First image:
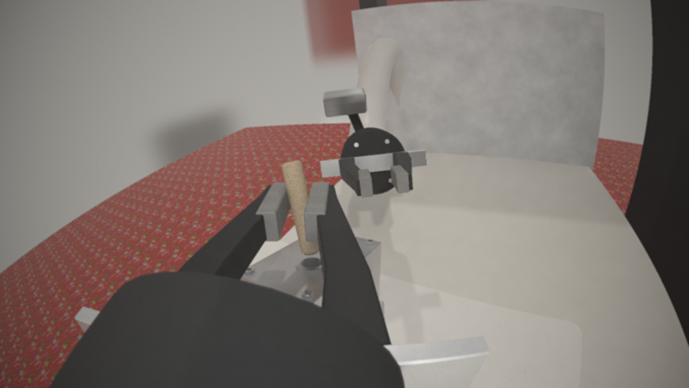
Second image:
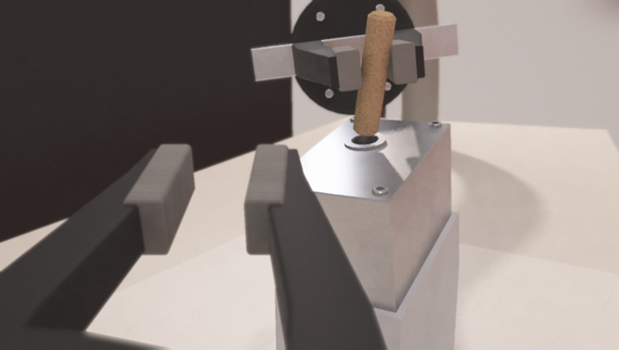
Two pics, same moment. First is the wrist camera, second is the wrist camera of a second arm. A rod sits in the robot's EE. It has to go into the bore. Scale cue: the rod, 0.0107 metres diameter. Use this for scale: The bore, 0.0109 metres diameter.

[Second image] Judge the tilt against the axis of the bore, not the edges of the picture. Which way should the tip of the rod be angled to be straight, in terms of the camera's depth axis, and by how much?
Toward the camera, 5°
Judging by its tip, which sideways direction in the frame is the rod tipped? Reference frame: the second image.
Left
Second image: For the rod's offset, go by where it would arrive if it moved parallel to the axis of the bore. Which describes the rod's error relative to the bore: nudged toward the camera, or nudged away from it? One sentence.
It's nudged toward the camera.
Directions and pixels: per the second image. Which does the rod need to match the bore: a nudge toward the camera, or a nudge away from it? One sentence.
It needs a nudge away from the camera.
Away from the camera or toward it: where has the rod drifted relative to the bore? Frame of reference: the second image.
Toward it
